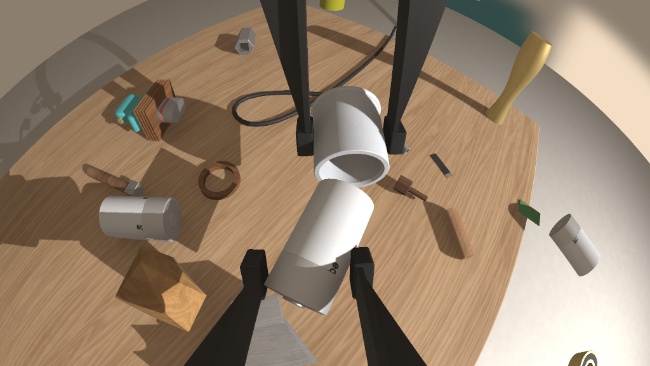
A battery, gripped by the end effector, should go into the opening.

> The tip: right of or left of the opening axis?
left
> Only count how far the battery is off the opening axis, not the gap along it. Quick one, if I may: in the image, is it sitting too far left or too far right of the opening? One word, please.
left
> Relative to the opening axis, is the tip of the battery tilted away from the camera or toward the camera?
away
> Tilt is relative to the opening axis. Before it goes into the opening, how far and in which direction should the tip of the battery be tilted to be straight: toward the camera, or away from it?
5° toward the camera
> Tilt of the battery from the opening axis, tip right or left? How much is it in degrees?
26° right
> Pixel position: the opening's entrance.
[351, 172]
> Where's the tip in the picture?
[345, 197]
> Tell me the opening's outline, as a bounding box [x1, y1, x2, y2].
[322, 155, 381, 185]
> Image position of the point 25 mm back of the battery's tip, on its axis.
[326, 237]
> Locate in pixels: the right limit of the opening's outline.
[381, 169]
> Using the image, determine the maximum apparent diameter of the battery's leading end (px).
60
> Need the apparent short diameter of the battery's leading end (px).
27
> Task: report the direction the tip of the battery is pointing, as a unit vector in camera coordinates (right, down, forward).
[0.42, -0.79, 0.45]
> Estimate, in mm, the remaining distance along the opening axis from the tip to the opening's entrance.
14.8 mm
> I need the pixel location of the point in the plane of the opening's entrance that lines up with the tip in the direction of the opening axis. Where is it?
[343, 173]
